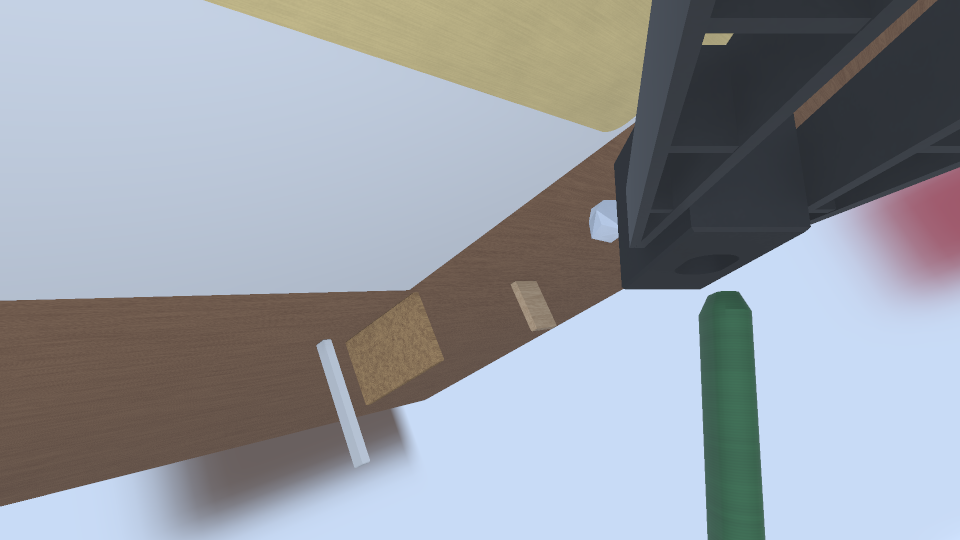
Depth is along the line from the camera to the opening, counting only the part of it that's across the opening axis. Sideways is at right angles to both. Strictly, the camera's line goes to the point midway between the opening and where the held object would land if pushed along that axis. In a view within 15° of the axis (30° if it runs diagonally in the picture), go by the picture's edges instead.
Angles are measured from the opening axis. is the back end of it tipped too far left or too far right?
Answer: left
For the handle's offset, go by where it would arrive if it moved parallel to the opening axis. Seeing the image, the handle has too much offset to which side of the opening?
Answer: The right
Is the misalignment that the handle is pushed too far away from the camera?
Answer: No
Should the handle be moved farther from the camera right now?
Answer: Yes
